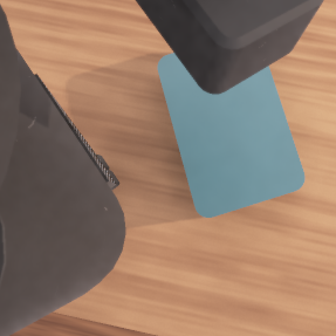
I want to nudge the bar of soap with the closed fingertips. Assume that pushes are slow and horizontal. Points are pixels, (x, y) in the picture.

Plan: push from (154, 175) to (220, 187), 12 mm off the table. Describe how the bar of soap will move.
It slides, and turns counterclockwise by about 25° (seen from above).
